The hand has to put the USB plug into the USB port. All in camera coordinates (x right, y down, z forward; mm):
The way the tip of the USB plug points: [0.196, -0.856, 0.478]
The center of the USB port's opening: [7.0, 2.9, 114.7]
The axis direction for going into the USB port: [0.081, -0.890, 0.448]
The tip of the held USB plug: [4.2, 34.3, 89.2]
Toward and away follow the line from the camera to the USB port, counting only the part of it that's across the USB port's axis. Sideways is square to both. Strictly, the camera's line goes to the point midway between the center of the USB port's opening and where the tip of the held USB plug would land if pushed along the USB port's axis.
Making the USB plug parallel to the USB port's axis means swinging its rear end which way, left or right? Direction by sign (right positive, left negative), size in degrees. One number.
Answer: +7

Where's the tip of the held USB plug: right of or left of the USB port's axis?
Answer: right

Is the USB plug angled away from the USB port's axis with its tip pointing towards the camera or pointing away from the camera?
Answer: away

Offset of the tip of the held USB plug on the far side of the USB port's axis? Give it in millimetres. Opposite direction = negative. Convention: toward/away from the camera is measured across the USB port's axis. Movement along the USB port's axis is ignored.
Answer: -9
